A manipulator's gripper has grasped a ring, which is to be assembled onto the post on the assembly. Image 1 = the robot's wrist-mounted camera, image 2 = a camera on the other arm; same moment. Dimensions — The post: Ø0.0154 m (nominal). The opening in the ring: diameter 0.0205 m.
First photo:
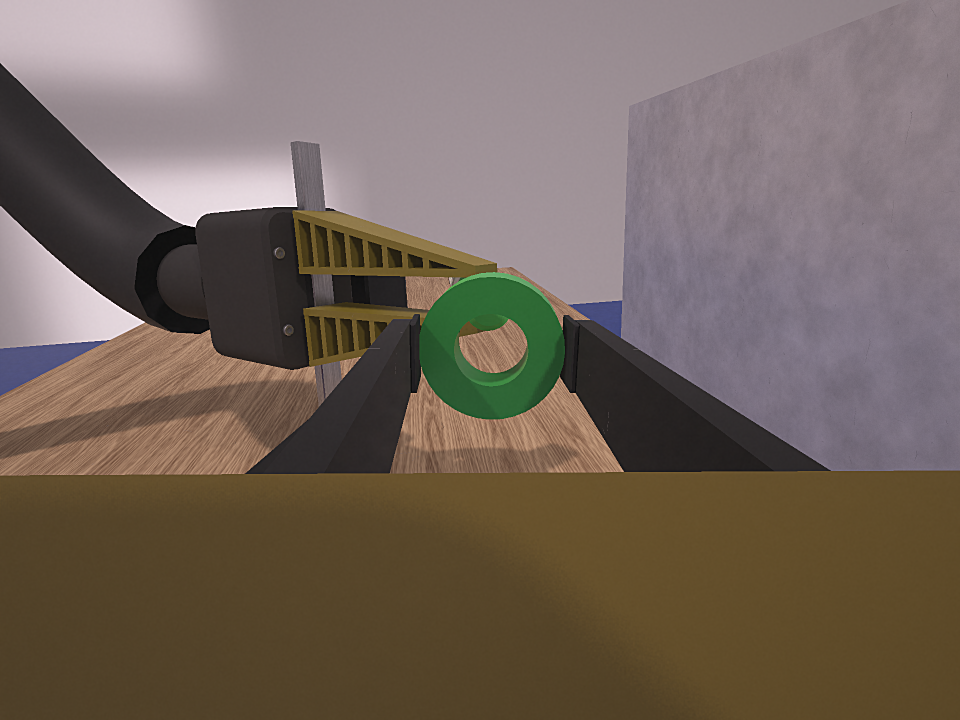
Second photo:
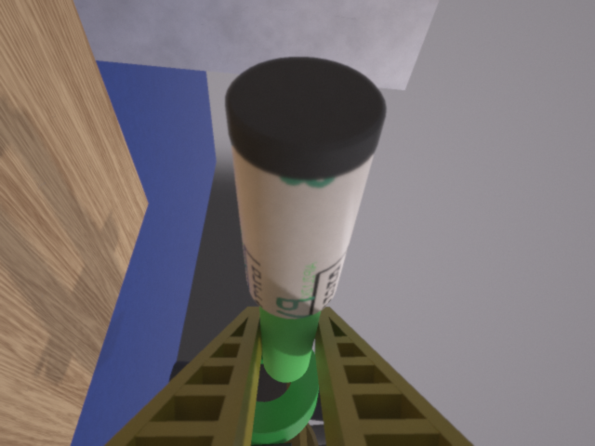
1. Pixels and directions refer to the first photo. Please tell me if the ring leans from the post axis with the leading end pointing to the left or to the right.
right

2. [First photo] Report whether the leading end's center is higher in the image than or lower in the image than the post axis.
lower

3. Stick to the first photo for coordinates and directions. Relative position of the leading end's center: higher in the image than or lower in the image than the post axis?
lower

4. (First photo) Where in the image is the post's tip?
(489, 308)

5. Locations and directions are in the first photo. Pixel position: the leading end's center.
(493, 340)

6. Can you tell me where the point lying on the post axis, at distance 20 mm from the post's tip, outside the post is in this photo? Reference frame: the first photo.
(496, 319)

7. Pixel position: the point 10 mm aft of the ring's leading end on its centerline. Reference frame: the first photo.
(491, 347)

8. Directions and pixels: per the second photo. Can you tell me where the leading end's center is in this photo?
(264, 372)

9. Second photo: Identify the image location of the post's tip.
(286, 360)

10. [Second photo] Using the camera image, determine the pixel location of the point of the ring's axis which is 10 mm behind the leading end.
(265, 384)

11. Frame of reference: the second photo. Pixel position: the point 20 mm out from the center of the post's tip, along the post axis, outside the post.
(284, 377)

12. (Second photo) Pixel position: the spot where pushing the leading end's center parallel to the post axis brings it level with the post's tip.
(263, 361)

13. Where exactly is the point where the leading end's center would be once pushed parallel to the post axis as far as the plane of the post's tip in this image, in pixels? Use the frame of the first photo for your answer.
(488, 331)

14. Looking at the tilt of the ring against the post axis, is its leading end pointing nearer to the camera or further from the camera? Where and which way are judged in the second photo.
further

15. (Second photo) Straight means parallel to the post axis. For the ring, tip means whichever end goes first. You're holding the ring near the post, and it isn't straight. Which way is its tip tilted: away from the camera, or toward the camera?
away
